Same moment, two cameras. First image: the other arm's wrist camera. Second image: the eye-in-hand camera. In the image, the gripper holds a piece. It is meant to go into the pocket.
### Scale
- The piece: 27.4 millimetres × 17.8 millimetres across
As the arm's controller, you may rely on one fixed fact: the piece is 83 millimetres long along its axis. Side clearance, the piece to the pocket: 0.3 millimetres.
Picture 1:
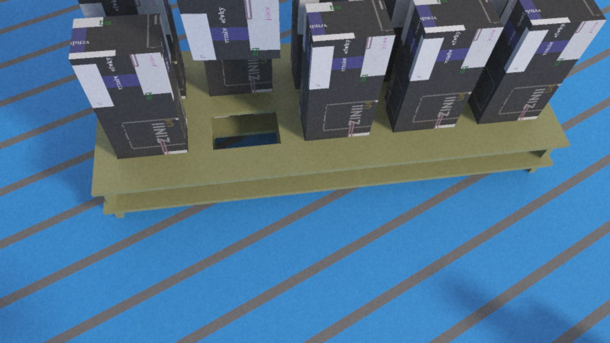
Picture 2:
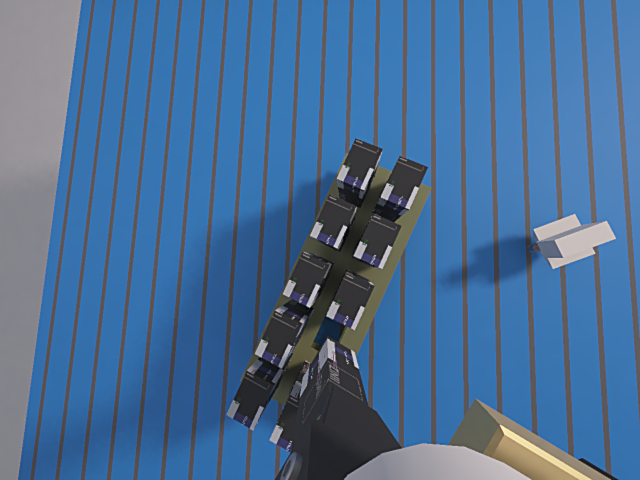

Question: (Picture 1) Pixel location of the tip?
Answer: (237, 37)
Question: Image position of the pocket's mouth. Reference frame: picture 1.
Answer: (245, 128)
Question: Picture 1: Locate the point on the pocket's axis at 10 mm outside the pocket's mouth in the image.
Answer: (243, 113)
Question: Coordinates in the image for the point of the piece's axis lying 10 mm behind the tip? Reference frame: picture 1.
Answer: (234, 15)
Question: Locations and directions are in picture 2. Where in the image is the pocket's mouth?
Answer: (329, 336)
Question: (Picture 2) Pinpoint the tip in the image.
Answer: (328, 364)
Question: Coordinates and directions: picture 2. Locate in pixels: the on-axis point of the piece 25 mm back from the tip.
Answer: (329, 388)
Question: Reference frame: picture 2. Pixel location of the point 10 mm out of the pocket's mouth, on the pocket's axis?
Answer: (328, 340)
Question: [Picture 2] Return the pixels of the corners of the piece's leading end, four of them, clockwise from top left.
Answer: (327, 335), (354, 352), (329, 394), (302, 377)
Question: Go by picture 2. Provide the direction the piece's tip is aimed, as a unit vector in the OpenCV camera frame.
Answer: [0.02, 0.02, 1.00]
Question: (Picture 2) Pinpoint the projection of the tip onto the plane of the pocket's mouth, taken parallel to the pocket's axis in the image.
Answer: (333, 338)
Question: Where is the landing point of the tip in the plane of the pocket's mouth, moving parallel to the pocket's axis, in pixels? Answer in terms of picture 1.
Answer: (246, 135)
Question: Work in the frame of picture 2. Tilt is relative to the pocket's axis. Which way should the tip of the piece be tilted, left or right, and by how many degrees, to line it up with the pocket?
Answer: Right, 5 degrees
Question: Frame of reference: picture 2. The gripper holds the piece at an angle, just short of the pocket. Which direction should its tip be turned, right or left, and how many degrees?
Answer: Right, 5 degrees
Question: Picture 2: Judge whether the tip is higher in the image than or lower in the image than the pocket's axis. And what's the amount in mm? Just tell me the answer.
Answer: lower, 1.4 mm
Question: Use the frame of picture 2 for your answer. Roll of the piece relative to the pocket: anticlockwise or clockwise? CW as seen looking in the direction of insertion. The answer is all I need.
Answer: clockwise
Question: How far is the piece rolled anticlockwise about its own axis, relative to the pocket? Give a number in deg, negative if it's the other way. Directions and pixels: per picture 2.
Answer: -6
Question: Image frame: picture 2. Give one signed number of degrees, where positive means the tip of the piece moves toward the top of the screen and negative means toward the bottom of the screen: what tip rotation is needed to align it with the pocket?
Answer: -5
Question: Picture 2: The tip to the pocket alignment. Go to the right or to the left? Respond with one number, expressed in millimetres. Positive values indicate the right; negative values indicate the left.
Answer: -3.5
